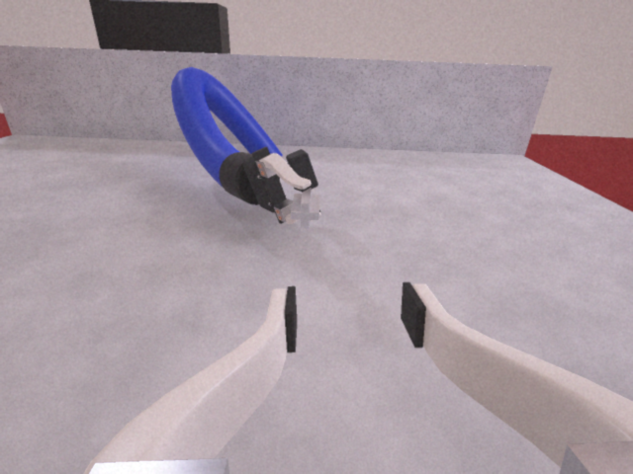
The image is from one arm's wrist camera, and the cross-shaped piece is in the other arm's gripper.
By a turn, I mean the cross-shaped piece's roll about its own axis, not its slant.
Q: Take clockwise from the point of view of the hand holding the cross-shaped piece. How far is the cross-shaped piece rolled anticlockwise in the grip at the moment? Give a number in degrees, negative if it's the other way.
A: +18
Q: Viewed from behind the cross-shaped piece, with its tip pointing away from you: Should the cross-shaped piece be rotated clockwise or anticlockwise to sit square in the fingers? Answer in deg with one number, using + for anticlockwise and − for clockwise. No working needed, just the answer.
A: -18
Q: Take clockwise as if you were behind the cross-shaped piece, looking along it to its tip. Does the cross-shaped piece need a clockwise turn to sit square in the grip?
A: Yes
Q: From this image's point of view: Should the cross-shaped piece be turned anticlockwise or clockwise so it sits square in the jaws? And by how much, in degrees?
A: Anticlockwise, 18°
